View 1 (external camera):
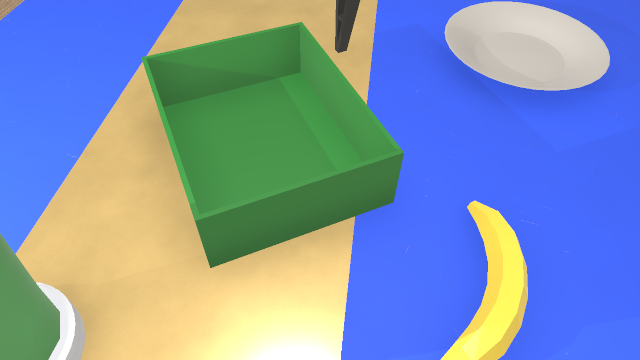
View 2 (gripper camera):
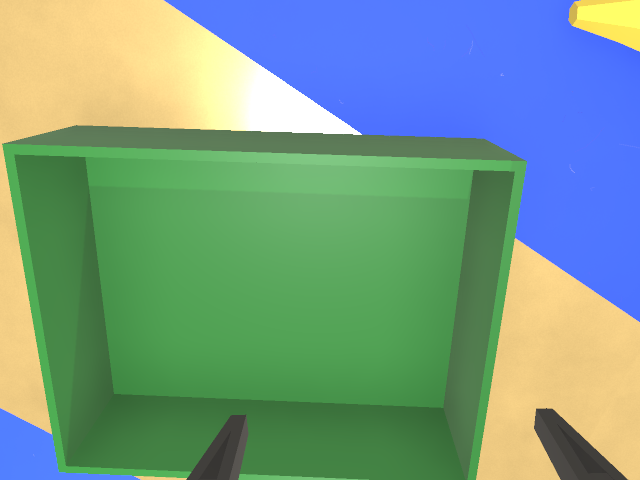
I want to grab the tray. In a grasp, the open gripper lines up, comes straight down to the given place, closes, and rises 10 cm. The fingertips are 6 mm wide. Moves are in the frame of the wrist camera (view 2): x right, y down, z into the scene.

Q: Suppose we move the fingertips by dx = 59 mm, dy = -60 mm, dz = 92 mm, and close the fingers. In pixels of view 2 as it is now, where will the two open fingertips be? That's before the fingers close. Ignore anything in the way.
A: [415, 208] and [585, 201]

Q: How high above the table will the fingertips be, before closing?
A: 40 mm

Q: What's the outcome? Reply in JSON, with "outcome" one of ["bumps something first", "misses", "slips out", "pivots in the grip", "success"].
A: {"outcome": "success"}
